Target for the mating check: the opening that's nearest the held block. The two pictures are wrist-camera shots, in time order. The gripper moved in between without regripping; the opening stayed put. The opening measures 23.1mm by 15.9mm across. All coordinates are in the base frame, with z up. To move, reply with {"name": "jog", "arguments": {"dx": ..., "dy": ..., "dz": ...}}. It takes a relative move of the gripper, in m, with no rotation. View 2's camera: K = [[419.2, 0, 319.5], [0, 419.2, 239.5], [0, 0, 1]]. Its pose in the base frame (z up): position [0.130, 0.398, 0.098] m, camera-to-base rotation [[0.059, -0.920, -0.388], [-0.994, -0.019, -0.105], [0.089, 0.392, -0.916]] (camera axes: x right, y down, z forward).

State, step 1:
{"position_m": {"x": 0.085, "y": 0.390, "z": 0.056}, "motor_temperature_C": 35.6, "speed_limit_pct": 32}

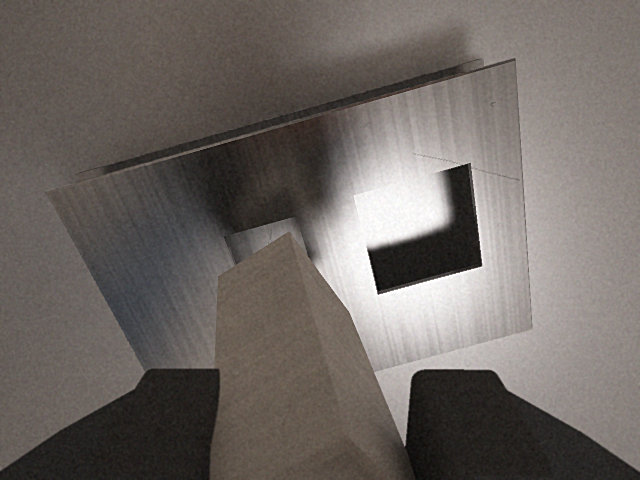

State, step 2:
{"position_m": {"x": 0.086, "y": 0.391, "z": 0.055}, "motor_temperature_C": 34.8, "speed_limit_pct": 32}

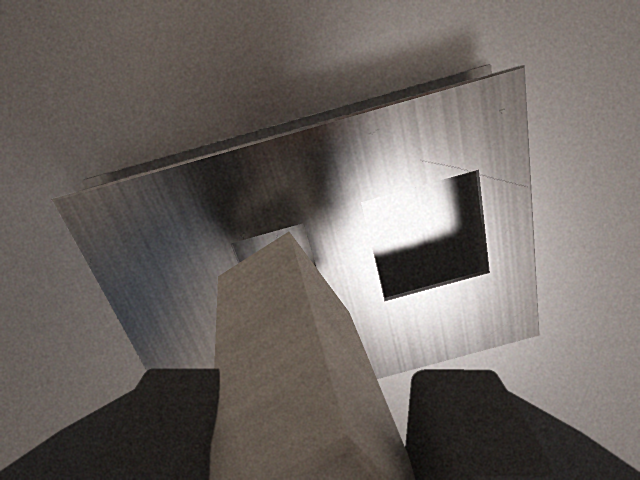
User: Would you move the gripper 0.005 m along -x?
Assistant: {"name": "jog", "arguments": {"dx": -0.005, "dy": 0.000, "dz": 0.000}}
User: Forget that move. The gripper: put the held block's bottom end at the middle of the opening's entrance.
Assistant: {"name": "jog", "arguments": {"dx": -0.004, "dy": 0.001, "dz": -0.013}}
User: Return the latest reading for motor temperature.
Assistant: 34.8 C
